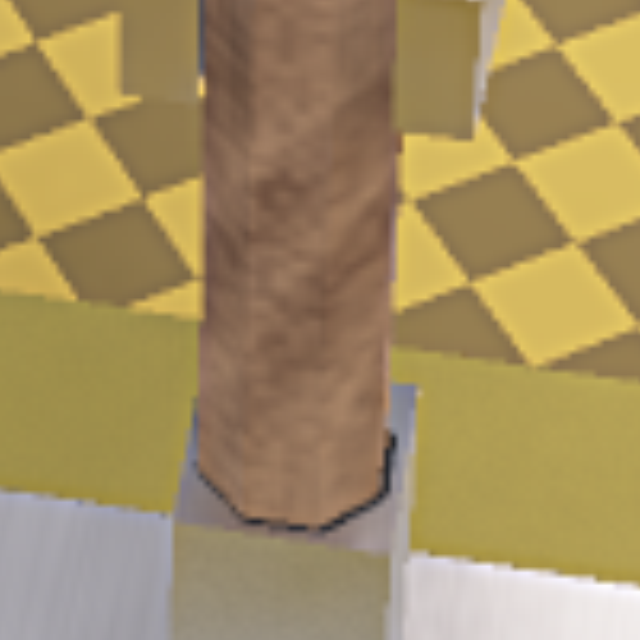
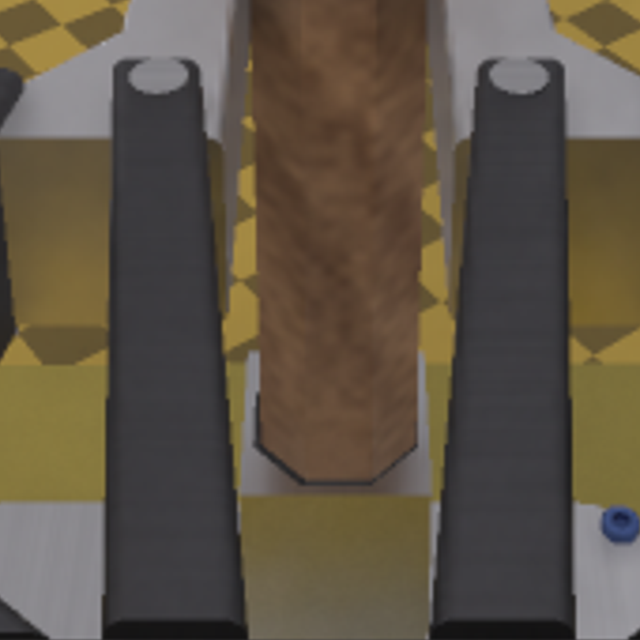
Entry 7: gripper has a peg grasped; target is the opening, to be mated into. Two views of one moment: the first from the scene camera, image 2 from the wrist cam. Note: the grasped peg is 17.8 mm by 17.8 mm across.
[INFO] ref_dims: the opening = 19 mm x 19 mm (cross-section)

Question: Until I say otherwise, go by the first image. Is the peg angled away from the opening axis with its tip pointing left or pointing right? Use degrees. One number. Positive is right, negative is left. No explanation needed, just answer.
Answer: 0
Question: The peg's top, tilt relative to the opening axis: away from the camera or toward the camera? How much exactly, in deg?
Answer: 0 degrees
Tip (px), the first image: x=292, y=451
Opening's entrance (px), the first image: x=296, y=453
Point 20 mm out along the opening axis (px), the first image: x=301, y=321
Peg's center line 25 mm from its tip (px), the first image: x=298, y=286
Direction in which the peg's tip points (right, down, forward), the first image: [0.08, 0.76, 0.65]
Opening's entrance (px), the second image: x=335, y=420
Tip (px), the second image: x=338, y=419
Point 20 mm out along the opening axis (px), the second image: x=335, y=288
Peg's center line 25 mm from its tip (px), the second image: x=338, y=252
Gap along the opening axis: 0 mm
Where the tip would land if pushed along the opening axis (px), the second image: x=338, y=420
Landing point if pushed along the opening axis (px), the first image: x=292, y=452
